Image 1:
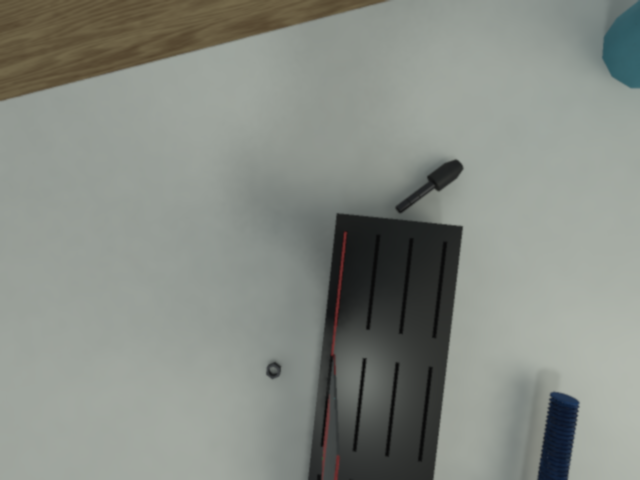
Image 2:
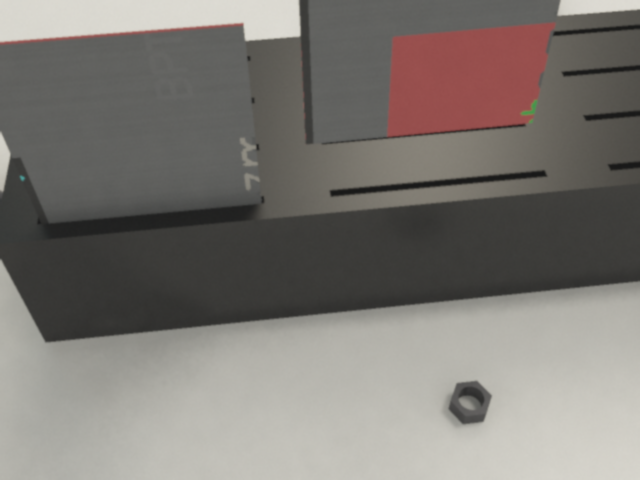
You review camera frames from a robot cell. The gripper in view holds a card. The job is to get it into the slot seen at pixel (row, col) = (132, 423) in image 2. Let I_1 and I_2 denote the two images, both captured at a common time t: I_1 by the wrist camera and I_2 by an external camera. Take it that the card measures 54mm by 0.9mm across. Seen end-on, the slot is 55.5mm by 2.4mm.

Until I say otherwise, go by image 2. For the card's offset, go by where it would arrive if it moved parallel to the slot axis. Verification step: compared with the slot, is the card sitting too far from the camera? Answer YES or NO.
NO

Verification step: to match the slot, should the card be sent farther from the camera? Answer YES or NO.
YES

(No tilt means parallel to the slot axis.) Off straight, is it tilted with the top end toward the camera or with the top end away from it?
Top away

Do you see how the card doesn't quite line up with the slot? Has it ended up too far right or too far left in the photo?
It's ended up too far left.

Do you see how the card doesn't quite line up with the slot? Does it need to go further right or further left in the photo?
It needs to go further right.

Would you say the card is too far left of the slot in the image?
Yes
